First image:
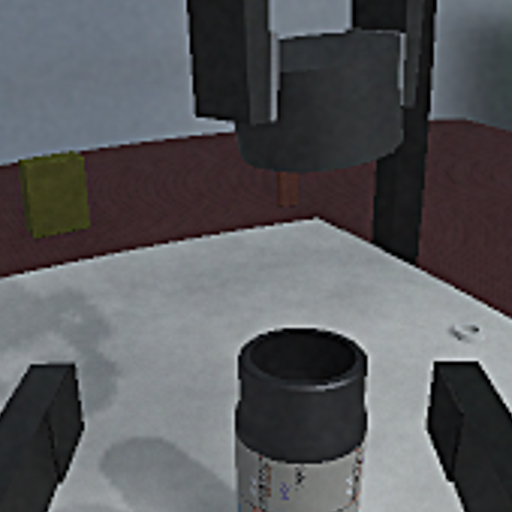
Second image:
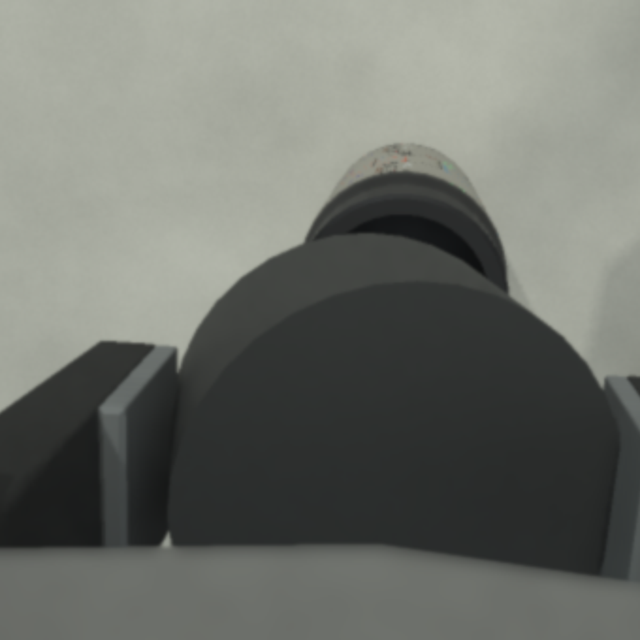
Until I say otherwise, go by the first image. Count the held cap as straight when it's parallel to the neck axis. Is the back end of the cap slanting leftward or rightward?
It slants leftward.
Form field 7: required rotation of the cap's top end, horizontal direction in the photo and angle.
Right, 8°
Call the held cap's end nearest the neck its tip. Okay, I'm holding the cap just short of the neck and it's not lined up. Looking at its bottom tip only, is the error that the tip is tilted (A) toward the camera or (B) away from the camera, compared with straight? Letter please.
B
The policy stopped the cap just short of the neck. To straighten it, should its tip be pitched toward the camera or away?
Its tip should be pitched toward the camera.
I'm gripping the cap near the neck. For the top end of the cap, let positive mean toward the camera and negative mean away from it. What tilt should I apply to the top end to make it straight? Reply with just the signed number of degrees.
-9
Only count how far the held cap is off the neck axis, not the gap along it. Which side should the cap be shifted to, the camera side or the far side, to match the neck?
The camera side, 3.0 mm.
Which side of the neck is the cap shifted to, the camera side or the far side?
The far side, 3.0 mm.
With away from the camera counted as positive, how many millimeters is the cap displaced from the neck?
3.0 mm
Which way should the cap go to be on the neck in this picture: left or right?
left
